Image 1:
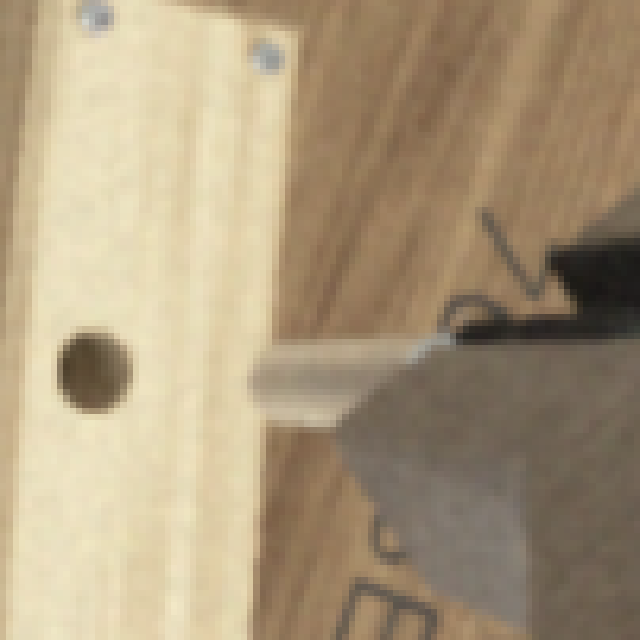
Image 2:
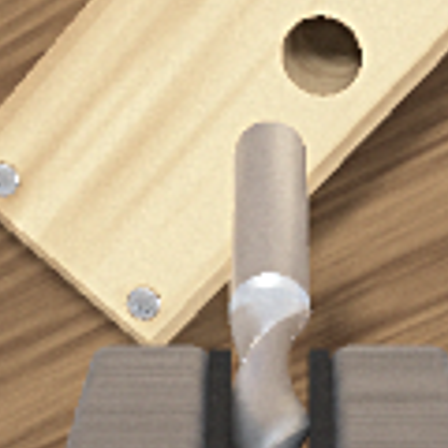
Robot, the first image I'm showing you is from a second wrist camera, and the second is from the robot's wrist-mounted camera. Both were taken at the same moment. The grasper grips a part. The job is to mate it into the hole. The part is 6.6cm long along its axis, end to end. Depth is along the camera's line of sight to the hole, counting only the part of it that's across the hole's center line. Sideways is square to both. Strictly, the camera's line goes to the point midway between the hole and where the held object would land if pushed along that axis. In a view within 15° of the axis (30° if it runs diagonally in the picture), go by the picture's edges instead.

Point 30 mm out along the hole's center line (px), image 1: (260, 376)
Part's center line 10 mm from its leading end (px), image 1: (331, 383)
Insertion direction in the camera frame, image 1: [-0.68, -0.02, 0.74]
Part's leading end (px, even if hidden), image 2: (270, 150)
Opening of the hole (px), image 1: (94, 371)
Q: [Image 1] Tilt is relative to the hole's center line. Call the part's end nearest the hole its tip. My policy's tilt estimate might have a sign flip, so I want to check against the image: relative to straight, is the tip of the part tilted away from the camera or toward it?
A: The tip is tilted away from the camera.
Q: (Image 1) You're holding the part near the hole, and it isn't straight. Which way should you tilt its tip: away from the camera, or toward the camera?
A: toward
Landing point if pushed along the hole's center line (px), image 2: (325, 53)
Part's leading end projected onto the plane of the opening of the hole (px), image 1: (93, 376)
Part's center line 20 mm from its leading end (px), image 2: (270, 255)
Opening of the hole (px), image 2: (321, 56)
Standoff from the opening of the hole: 34 mm
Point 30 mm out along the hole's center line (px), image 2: (272, 141)
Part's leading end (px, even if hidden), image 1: (283, 382)
